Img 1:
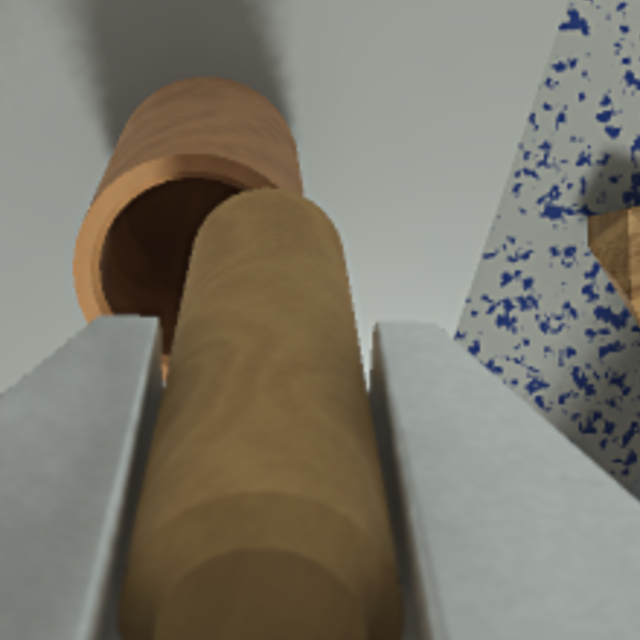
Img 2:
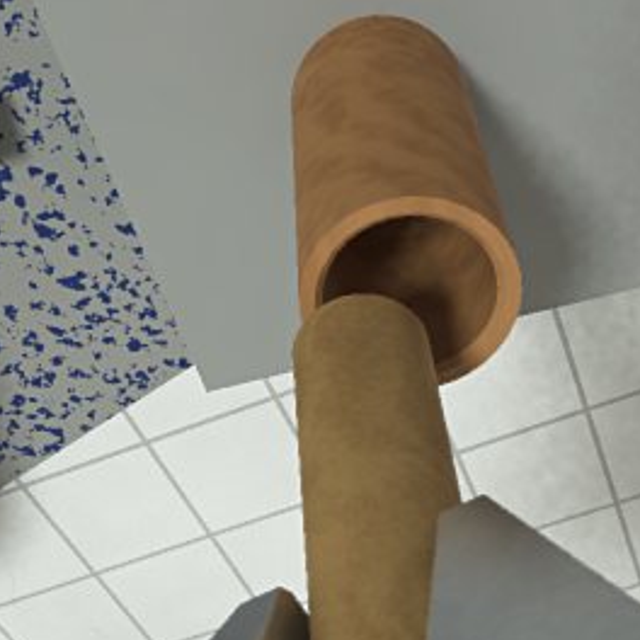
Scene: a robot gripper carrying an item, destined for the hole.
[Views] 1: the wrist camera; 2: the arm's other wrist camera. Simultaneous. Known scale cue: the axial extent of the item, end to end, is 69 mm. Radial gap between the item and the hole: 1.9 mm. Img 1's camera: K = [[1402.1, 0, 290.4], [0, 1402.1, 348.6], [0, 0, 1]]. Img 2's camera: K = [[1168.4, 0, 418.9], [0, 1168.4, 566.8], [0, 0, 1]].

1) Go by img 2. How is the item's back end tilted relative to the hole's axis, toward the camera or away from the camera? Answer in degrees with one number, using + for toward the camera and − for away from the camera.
0

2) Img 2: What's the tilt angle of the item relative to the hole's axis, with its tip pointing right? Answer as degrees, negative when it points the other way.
-1

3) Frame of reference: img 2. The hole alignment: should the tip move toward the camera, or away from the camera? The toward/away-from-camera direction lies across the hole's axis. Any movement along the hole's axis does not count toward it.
Toward

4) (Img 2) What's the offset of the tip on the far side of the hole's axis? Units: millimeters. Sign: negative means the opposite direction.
4.2

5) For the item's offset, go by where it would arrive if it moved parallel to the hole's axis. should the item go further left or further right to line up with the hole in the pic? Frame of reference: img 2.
further right

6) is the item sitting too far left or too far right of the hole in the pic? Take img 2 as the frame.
too far left

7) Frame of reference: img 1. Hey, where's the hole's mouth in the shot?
(194, 273)

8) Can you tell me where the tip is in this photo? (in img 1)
(268, 257)

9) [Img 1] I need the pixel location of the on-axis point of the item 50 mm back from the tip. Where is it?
(264, 478)

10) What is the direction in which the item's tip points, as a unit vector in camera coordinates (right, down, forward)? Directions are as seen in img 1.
[-0.01, -0.33, 0.94]

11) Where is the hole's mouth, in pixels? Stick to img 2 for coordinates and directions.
(411, 300)

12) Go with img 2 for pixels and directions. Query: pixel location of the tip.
(359, 343)

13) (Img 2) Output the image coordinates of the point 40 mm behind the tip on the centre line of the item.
(397, 621)

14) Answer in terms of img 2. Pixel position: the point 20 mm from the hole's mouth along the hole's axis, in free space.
(430, 420)

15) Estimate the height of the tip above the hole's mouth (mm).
0.3 mm

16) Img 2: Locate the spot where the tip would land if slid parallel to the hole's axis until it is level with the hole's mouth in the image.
(359, 341)

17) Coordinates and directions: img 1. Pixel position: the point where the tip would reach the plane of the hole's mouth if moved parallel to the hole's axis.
(268, 256)
